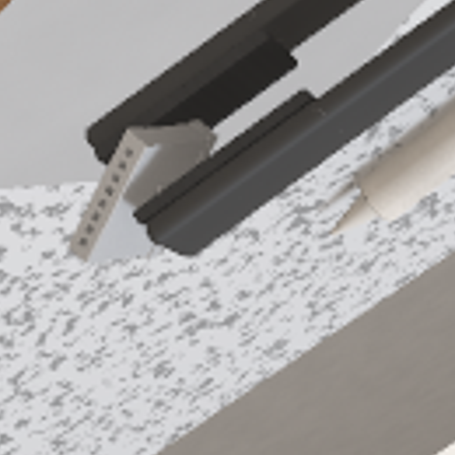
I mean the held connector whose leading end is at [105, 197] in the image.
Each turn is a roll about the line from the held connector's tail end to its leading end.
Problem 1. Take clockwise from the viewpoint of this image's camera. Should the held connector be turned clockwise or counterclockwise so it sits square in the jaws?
Clockwise

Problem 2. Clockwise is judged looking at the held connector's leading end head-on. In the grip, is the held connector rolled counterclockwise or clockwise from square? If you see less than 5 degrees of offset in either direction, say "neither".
Counterclockwise

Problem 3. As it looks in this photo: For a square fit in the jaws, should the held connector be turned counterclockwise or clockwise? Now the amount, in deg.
18 degrees clockwise
